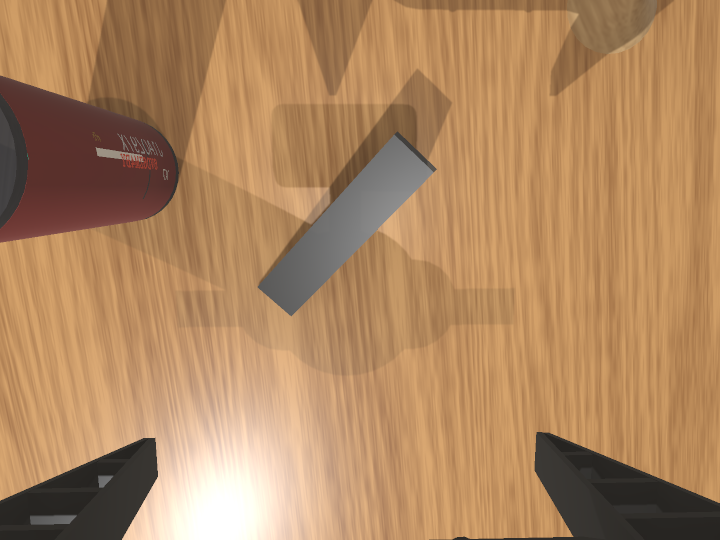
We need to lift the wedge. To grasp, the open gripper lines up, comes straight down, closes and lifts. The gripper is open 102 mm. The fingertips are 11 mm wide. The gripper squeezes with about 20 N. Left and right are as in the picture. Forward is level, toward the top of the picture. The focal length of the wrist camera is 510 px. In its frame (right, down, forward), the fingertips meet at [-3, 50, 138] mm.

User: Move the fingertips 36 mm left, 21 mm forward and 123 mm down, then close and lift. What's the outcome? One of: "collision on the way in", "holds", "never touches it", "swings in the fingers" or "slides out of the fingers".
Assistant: never touches it

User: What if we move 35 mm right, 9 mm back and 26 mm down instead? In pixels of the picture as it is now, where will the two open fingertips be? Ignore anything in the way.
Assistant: [296, 440] and [608, 435]

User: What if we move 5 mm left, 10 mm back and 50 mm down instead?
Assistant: [195, 412] and [472, 408]
